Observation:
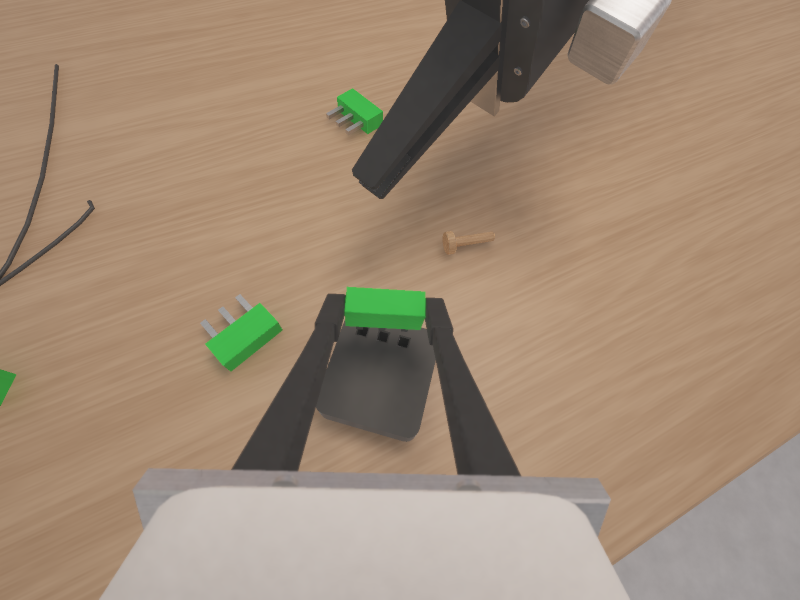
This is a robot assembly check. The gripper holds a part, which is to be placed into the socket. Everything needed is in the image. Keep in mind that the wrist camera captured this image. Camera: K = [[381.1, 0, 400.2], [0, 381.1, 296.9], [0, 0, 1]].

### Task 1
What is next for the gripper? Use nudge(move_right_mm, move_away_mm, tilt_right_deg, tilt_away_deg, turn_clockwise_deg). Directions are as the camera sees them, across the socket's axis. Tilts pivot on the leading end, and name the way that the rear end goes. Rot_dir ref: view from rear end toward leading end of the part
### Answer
nudge(0.7, -1.0, -3, 1, 14)
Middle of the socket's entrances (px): [383, 336]
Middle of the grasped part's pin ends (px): [382, 327]
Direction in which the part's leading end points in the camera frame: [-0.10, 0.43, 0.90]
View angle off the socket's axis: 21°
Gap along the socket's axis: 11 mm
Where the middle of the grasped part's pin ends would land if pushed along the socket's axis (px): [381, 334]
